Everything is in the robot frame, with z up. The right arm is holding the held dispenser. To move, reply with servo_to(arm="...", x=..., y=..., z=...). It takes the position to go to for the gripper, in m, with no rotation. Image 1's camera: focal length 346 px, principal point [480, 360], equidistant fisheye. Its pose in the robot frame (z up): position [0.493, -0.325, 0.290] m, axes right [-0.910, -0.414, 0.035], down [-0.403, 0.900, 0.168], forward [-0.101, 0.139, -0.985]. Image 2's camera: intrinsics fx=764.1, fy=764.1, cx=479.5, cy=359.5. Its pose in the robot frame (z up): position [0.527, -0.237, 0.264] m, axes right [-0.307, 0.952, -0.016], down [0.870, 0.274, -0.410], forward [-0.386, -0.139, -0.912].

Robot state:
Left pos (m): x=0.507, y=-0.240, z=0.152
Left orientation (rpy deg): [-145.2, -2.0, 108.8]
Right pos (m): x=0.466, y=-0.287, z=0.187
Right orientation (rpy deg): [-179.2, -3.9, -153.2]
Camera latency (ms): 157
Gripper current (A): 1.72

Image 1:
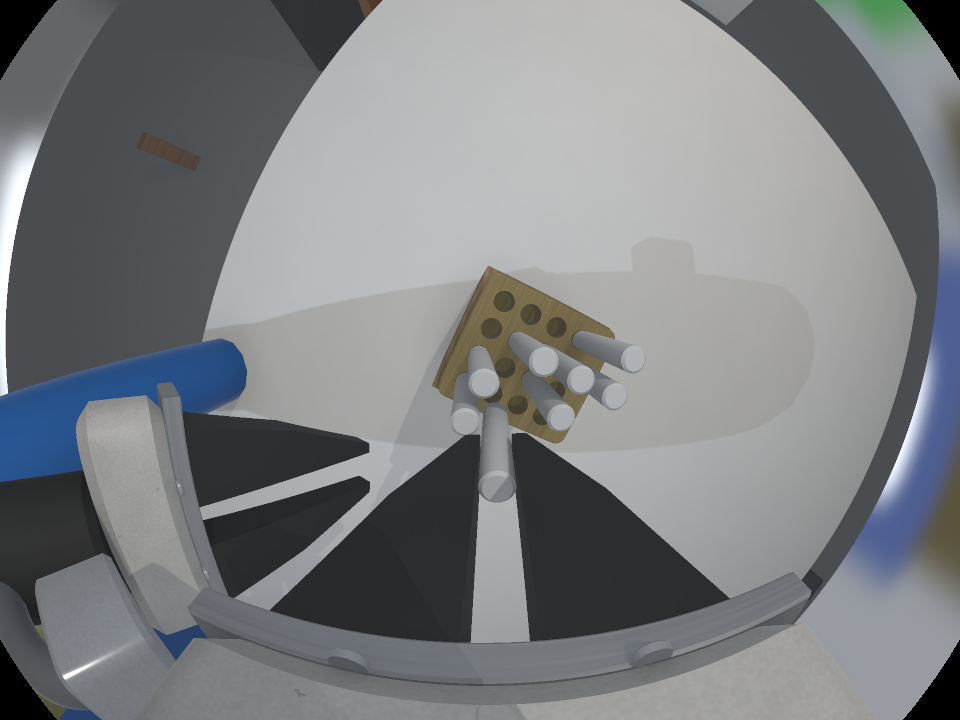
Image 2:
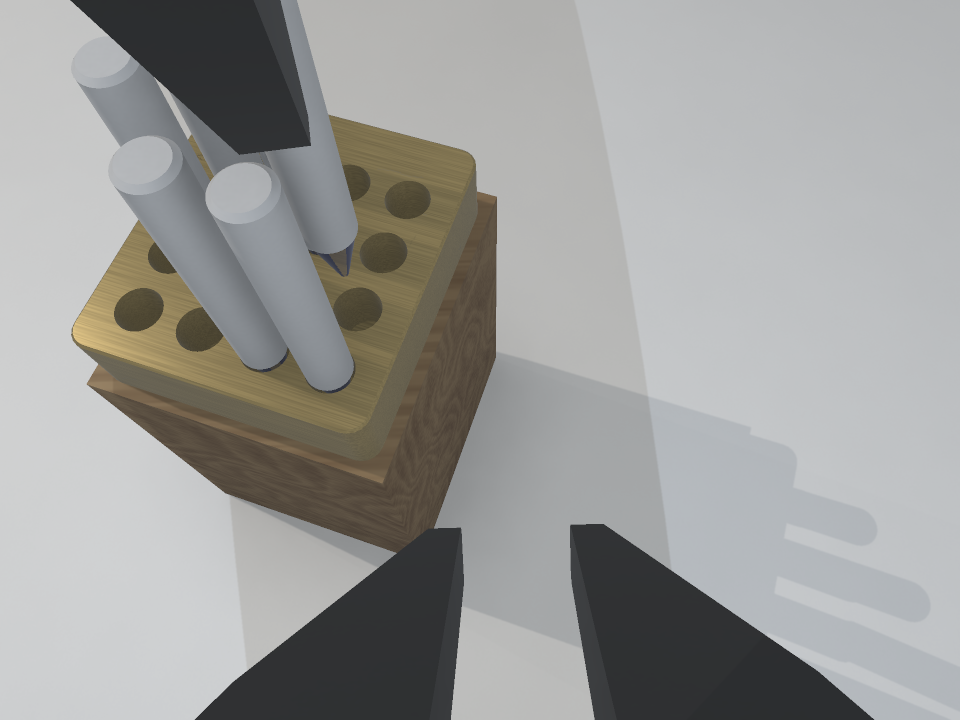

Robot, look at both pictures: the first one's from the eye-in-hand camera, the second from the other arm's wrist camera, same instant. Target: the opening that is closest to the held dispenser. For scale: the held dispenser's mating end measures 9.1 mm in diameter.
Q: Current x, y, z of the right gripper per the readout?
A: x=0.466, y=-0.287, z=0.187
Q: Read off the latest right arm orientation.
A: [-179.2, -3.9, -153.2]
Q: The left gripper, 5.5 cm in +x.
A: servo_to(arm="left", x=0.562, y=-0.240, z=0.152)
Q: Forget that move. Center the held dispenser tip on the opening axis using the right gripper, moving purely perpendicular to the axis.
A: servo_to(arm="right", x=0.466, y=-0.287, z=0.187)
